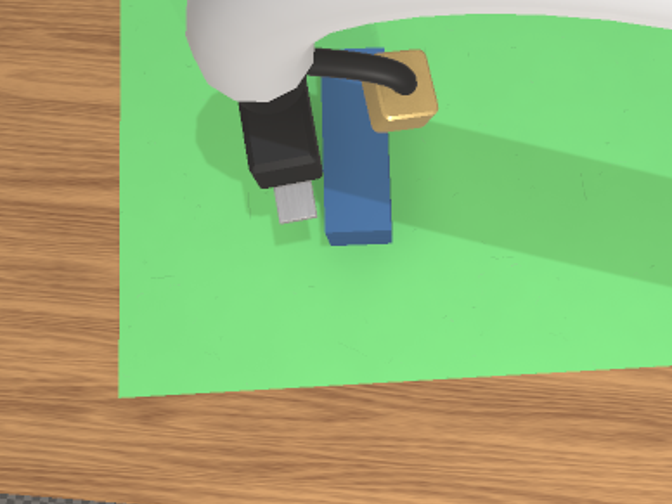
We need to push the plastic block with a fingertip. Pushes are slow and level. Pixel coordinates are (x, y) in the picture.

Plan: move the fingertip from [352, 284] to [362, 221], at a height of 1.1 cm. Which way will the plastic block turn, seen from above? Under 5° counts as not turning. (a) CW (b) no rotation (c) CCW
b
